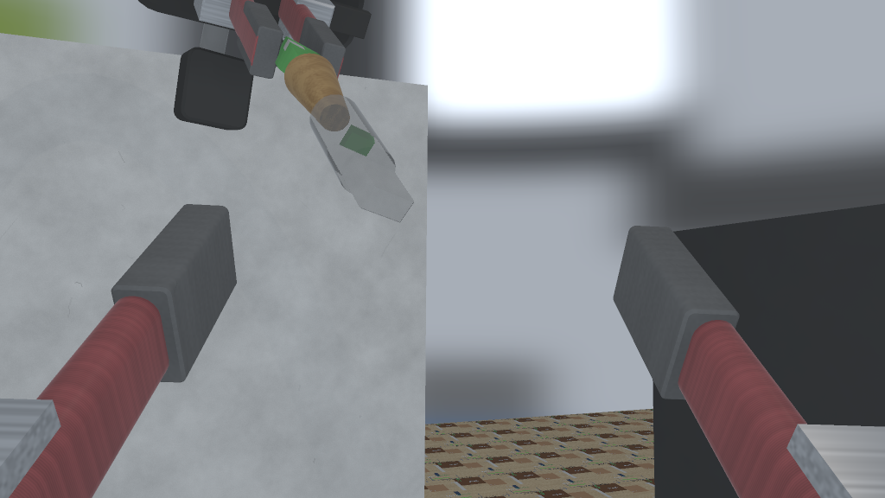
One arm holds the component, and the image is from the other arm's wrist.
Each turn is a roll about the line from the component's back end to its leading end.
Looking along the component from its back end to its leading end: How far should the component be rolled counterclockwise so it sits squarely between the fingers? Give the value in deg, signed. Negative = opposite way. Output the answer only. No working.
-14
